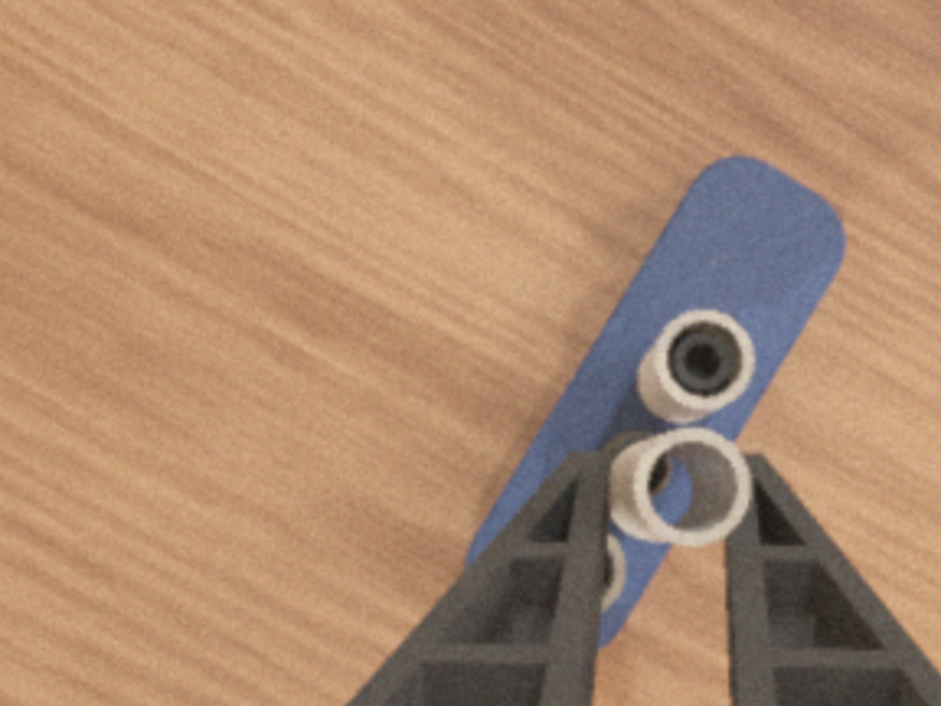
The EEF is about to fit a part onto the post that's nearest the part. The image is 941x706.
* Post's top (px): (639, 464)
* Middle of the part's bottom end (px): (653, 490)
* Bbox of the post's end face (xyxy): [611, 436, 668, 493]
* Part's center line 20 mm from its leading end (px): (677, 488)
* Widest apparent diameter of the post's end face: 57 px
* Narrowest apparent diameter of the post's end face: 57 px
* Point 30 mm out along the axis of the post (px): (660, 456)
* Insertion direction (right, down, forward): [-0.07, 0.03, 1.00]
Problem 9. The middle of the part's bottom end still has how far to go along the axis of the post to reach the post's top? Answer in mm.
Can't tell exactly when looking along the axis: probably 0 to 13 mm. A look from the side would settle it.
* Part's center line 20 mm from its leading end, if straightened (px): (668, 488)
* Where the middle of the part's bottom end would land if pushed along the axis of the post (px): (652, 490)
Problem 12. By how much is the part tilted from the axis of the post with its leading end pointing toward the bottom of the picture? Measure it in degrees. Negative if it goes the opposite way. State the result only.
0.0
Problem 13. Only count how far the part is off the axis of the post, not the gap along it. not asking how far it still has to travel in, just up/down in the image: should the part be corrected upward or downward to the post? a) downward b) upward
b
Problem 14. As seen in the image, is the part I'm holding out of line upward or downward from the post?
downward
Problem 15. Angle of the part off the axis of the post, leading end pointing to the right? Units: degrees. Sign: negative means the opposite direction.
-3.1
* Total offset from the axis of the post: 3.6 mm
